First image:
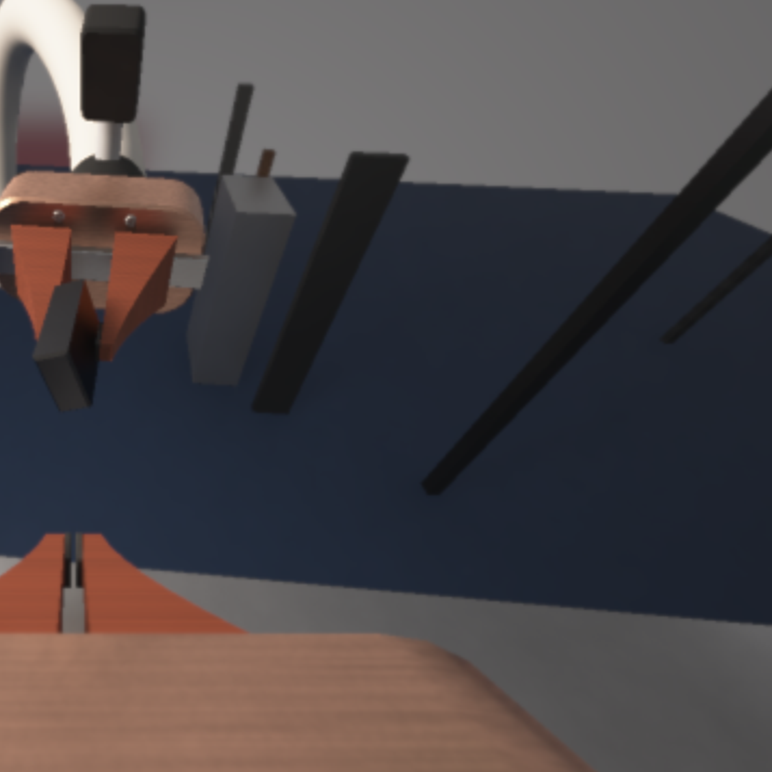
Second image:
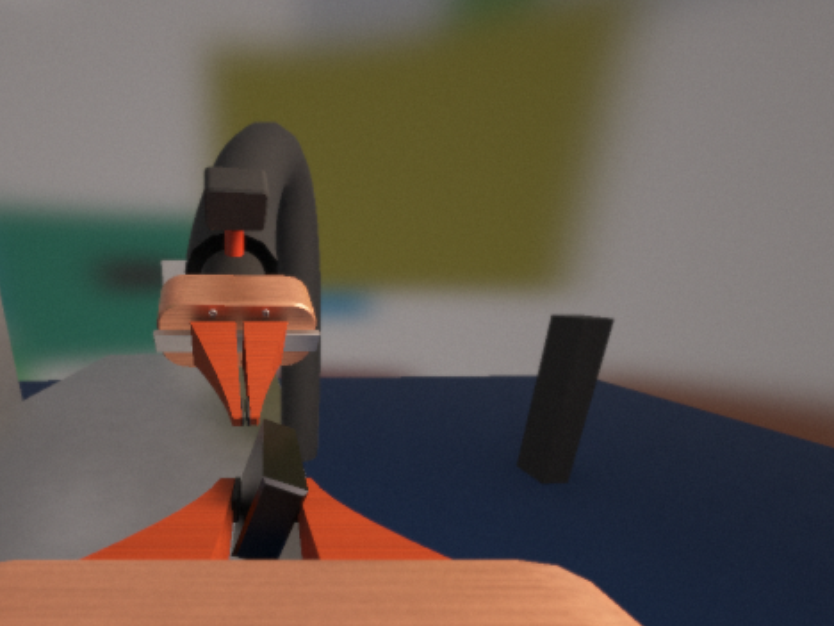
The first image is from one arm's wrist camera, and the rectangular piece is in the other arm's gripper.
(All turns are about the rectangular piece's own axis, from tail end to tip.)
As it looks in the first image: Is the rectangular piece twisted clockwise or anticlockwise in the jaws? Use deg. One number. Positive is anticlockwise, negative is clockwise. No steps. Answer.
+20
